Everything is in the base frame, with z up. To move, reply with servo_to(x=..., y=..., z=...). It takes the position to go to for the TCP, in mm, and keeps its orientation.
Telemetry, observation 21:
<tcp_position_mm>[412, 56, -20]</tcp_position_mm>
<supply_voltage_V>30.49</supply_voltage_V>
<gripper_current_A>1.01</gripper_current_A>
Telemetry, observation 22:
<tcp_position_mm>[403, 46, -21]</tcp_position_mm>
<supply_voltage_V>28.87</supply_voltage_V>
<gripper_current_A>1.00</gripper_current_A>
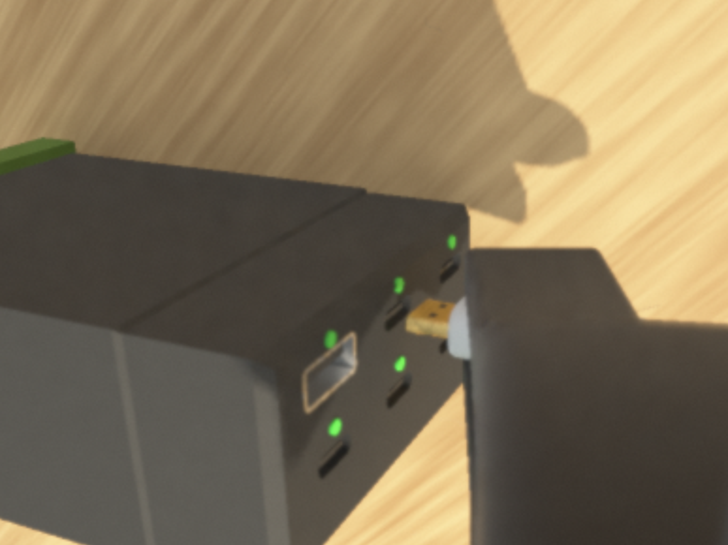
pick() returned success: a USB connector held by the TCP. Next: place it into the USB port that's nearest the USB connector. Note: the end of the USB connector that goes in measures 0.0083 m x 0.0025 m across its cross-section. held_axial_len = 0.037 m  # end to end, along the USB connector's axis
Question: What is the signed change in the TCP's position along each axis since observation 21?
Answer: [-9, -10, -1]
